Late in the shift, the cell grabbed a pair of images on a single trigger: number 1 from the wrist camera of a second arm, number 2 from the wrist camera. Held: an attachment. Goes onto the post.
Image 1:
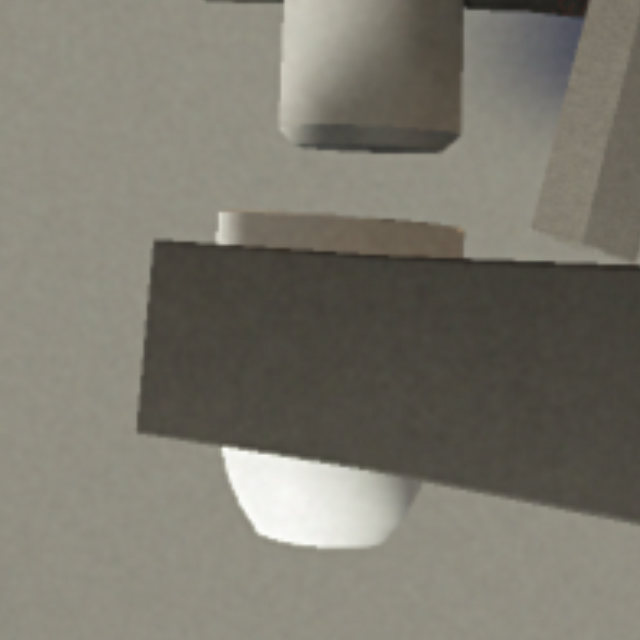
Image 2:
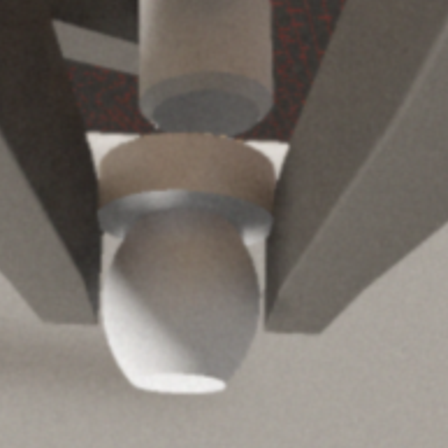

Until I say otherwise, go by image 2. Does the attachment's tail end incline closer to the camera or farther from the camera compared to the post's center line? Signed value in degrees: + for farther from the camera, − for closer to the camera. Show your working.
If it were straight, the attachment would be seen about 66° from end-on
It's seen about 67° from end-on
Its tail end leans 67 - 66 = 1° farther from the camera, so its leading end points closer to the camera
Answer: +1
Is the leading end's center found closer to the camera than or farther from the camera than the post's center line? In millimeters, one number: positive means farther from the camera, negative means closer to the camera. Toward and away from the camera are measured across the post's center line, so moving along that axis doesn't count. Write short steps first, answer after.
Image 2: leading end at (187, 169), post at (205, 116)
Image 1: leading end at (341, 219), post at (369, 148)
Let g be the gap along the axis, d the offset away from image 2's camera, and s the offset to the right in image 2
s ≈ -3.1 mm
In image 2 it looks 8.2 mm out along the axis: 0.89 g + 0.45 d = 8.2
In image 1 it looks -2.9 mm across the axis (right is positive): -0.91 d + 0.42 s = -2.9
Solving: g = 8.3 mm, d = 1.8 mm
Answer: +1.8
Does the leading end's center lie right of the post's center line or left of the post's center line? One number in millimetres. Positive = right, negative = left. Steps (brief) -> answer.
Leading end at (187, 169), post at (205, 116)
Gap along the axis ≈ 8.4 mm
Pushed straight on, it lands at (186, 121)
Its miss has a component of 19.3 px left
Scale that way ≈ 6.22 px/mm
Offset = 19.3 / 6.22 = 3.1 mm
Answer: -3.1
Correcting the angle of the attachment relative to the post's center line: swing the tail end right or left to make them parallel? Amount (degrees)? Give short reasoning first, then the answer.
Leading end at (187, 169)
30 mm back along its center line: (179, 353)
If it were straight, that would be at (188, 353)
The difference has a component of 8.7 px left
At about 6.57 px/mm, that's 8.7 / 6.57 = 1.3 mm
Its tail end leans asin(1.3 / 30) = 2° that way, so its leading end points right
Answer: right, 2°
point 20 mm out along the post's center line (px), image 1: (363, 322)
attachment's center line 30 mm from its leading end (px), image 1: (323, 490)
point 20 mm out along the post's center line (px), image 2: (207, 234)
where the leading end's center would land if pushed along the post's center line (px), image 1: (344, 146)
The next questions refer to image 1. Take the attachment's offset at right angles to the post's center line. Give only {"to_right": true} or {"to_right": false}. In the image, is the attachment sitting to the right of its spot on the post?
{"to_right": false}
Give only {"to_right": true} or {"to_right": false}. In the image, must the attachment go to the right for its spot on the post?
{"to_right": true}
